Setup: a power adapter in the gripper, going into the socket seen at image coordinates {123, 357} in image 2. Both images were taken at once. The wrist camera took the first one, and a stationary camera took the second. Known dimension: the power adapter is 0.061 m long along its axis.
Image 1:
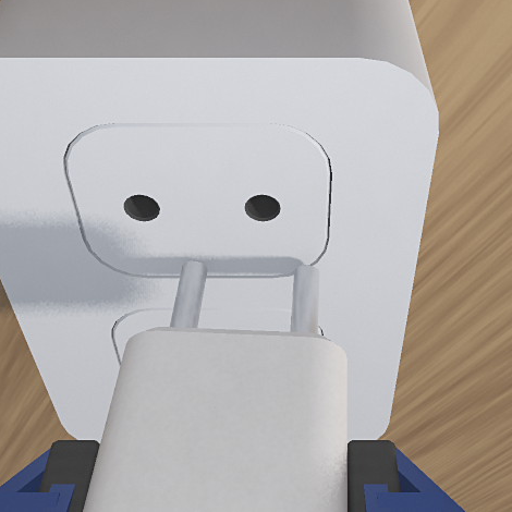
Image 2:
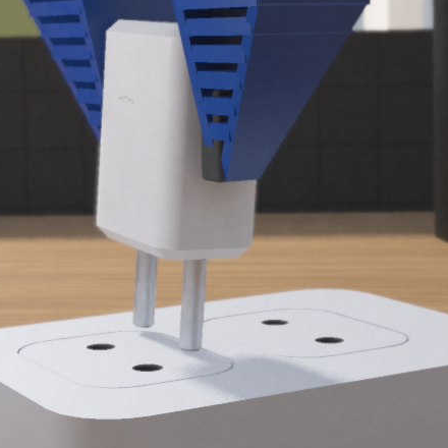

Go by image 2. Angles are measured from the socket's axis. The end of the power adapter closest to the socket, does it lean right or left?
It leans left.
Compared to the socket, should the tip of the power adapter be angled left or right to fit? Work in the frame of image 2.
Right.
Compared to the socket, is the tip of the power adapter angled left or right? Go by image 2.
Left.
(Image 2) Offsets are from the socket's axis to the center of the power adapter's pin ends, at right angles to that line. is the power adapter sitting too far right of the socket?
yes
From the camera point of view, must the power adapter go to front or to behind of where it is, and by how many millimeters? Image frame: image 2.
To front, 12.5 mm
